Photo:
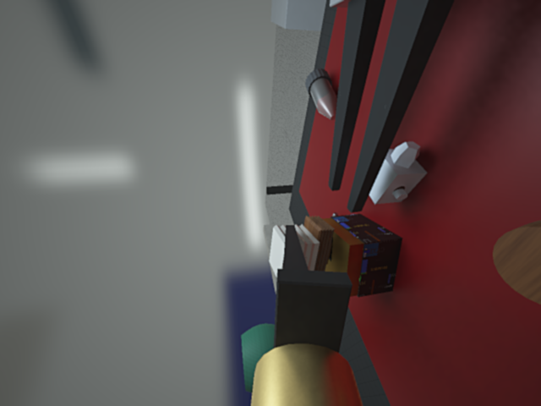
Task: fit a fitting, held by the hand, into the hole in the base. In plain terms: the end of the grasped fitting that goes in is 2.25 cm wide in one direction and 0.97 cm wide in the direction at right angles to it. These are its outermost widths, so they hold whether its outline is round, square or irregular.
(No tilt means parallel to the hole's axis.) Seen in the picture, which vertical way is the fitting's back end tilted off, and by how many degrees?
Up, 3°

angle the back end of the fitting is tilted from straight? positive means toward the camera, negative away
+8°

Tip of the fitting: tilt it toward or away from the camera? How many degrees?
Toward, 8°

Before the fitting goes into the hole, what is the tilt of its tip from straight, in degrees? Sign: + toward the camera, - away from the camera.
-8°

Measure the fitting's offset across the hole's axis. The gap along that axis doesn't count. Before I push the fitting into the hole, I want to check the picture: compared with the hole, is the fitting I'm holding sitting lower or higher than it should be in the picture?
lower

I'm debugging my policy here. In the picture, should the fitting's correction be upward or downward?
Upward
